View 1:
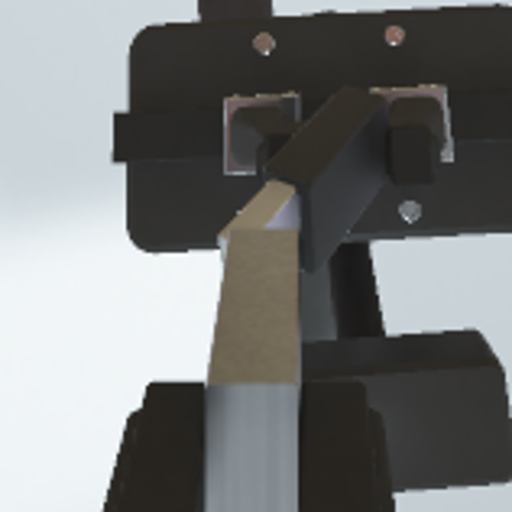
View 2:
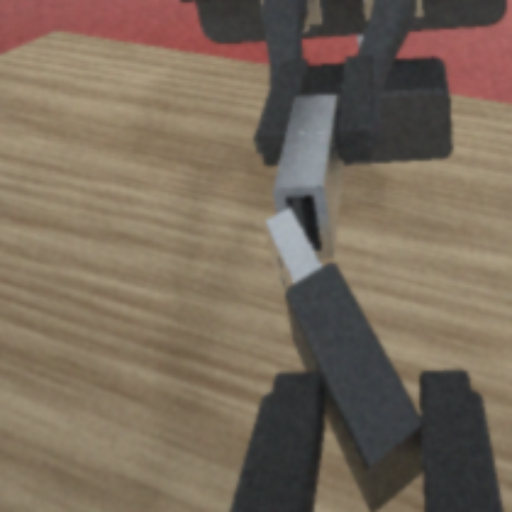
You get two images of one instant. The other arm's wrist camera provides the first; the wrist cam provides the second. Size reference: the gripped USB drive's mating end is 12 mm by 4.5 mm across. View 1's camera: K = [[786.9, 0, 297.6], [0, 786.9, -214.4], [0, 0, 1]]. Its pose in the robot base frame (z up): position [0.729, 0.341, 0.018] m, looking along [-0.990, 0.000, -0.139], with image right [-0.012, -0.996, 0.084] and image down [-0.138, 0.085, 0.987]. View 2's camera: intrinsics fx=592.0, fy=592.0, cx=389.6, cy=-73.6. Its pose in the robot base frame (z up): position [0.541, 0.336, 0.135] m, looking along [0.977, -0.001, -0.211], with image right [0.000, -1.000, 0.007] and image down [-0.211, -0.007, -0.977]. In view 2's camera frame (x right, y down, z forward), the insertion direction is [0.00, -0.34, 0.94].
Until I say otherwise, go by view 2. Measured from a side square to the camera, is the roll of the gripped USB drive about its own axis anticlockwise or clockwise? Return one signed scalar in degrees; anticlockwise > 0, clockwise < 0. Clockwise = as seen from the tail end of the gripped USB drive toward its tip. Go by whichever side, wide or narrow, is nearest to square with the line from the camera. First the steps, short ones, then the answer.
Across its tip, its midline runs from [268, 243] to [293, 229]
Square to the camera, that would run from [268, 244] to [293, 227]
So it's rolled about 10° clockwise
=> -10
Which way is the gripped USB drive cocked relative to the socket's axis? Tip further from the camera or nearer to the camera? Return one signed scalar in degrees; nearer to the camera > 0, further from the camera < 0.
+1
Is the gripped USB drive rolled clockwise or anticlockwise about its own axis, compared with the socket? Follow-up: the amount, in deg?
1° clockwise
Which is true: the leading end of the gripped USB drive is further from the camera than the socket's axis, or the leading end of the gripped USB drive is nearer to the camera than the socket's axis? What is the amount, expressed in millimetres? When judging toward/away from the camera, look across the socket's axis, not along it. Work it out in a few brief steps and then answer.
View 2: tip at [281, 236], socket at [304, 224]
View 1: tip at [235, 284], socket at [263, 295]
Let g be the gap along the axis, d the offset away from view 2's camera, and s the offset to the right in view 2
s ≈ -3.4 mm
In view 2 it looks 2.1 mm out along the axis: 0.74 g + 0.68 d + 0.01 s = 2.1
In view 1 it looks -3.5 mm across the axis (right is positive): -0.34 d + 0.94 s = -3.5
Solving: g = 2.1 mm, d = 0.9 mm
=> 0.9 mm further
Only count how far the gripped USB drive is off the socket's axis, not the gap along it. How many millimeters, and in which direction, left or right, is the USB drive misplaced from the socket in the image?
3.4 mm, left
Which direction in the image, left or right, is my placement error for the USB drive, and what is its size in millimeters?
Left, 3.4 mm
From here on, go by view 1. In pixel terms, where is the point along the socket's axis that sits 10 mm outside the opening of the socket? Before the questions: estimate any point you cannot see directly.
[267, 246]
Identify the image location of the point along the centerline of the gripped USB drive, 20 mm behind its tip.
[317, 187]
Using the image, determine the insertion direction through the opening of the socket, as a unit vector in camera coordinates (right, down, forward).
[0.00, 0.00, -1.00]
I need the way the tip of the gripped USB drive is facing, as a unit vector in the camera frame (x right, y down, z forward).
[-0.52, 0.17, -0.84]
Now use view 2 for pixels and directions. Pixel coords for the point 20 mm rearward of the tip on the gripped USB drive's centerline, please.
[338, 350]
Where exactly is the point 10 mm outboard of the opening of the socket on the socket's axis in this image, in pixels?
[295, 278]
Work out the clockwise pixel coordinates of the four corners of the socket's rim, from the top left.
[284, 196], [313, 195], [322, 251], [294, 252]
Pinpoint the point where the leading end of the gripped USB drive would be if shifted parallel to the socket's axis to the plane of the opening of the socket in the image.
[283, 225]
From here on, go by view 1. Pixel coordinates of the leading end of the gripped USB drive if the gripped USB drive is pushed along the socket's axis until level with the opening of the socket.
[234, 295]
